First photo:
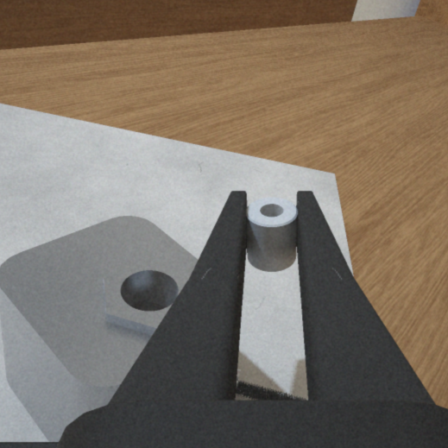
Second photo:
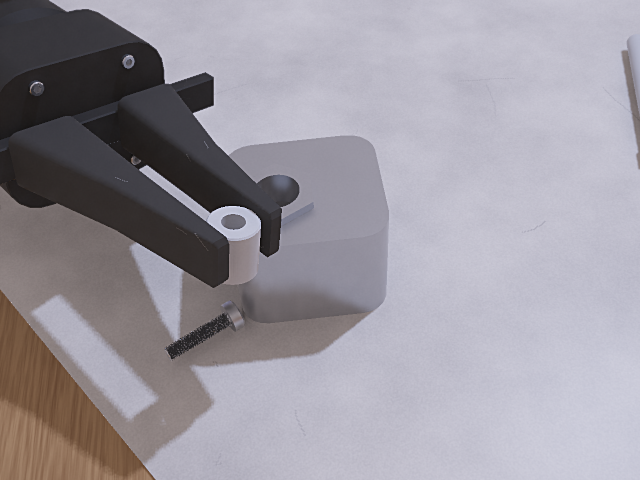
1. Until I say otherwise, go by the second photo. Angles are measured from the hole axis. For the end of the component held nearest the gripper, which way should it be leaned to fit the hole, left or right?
left
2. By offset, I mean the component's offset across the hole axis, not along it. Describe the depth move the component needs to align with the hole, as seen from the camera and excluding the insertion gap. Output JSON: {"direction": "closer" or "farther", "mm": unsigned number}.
{"direction": "farther", "mm": 35}
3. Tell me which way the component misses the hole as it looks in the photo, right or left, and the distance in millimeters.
Left, 19 millimeters
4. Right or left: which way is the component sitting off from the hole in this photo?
left
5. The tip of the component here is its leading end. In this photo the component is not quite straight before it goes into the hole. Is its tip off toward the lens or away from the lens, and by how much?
Toward the lens, 7°
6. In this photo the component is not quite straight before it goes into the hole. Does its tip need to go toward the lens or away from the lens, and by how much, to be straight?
Away from the lens, 7°
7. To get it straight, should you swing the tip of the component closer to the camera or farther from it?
farther
